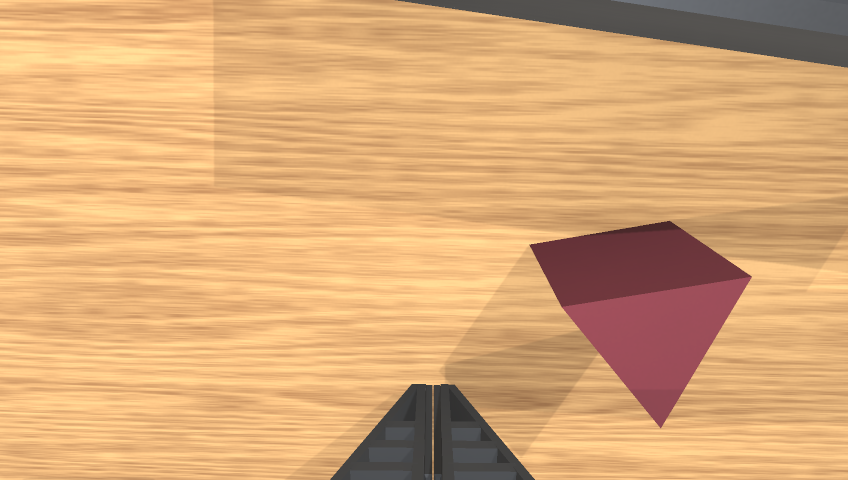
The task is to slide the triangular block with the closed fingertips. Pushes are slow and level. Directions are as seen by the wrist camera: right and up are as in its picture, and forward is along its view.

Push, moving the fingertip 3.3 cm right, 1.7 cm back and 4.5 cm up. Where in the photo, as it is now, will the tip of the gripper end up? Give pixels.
[567, 247]

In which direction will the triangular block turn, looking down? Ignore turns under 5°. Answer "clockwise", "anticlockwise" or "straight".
clockwise
